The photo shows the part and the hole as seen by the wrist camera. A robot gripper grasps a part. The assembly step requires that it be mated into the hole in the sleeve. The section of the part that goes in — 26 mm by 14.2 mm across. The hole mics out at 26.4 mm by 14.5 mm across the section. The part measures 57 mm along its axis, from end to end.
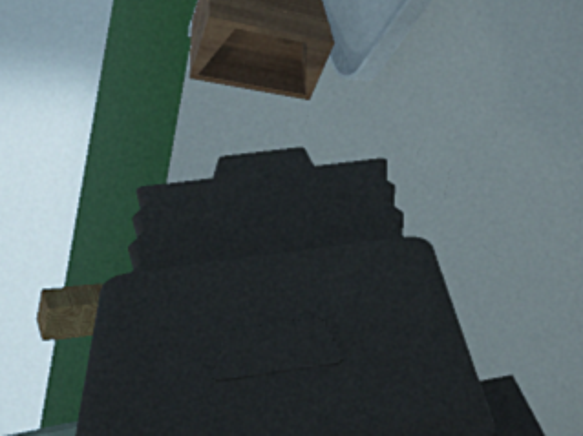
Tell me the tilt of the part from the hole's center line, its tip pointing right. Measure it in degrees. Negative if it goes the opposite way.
0
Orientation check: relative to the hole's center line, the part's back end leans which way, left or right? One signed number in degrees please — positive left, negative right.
0
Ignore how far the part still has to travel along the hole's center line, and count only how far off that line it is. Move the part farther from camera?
No
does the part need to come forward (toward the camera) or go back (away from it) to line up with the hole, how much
forward, 6.4 mm
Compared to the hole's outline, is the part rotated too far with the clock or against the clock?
against
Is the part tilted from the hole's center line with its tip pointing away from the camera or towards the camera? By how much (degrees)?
1° away
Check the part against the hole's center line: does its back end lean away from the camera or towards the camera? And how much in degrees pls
1° towards
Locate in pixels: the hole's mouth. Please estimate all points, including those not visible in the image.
(262, 61)
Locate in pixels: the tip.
(264, 176)
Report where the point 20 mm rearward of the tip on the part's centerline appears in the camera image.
(272, 265)
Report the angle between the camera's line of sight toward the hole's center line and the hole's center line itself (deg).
37
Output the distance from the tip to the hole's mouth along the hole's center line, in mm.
28.5
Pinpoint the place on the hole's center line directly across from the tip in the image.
(272, 151)
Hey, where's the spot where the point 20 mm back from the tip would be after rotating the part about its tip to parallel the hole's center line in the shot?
(273, 266)
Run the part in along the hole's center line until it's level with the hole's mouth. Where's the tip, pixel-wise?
(255, 83)
